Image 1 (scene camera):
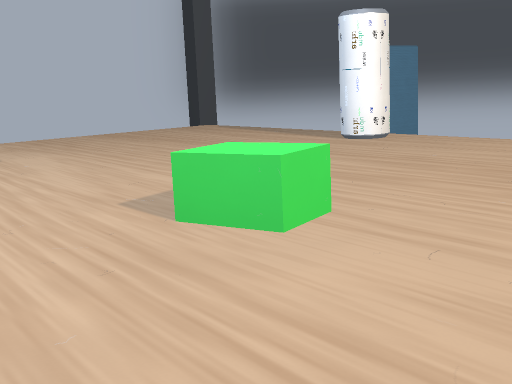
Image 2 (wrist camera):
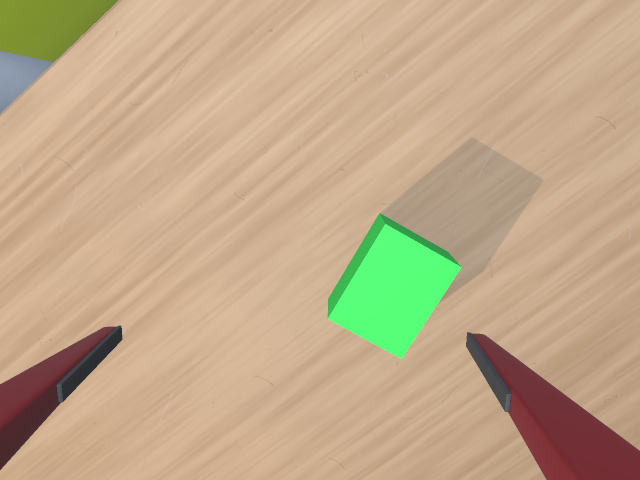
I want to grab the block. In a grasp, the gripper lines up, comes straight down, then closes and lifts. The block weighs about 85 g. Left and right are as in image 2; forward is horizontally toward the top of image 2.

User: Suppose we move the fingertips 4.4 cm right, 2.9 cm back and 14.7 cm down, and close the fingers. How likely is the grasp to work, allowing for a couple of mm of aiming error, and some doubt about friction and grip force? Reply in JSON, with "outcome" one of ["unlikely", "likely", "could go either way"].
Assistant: {"outcome": "likely"}

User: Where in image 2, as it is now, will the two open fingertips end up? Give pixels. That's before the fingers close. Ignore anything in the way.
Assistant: (301, 280) and (476, 283)

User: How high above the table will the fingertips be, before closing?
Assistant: 1.2 cm
